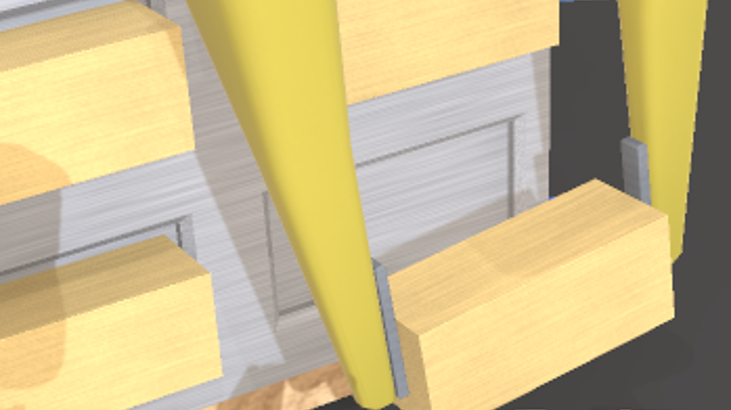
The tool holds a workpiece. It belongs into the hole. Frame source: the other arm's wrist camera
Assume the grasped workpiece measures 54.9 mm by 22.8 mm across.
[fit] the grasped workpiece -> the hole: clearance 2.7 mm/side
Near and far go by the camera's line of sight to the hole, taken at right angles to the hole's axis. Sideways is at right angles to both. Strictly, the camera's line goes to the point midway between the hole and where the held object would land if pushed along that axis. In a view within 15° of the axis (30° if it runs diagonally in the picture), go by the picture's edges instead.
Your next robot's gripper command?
Twist the workpiece 7.4 deg clockwise, as seen from its rear end. Then slide it straight in.
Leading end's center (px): (486, 283)
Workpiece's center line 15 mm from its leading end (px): (532, 313)
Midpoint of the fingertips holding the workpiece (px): (523, 330)
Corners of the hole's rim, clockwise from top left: (271, 198), (519, 123), (519, 241), (283, 320)
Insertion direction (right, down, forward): [-0.44, -0.43, 0.79]
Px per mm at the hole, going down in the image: 4.8
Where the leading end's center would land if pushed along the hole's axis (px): (392, 223)
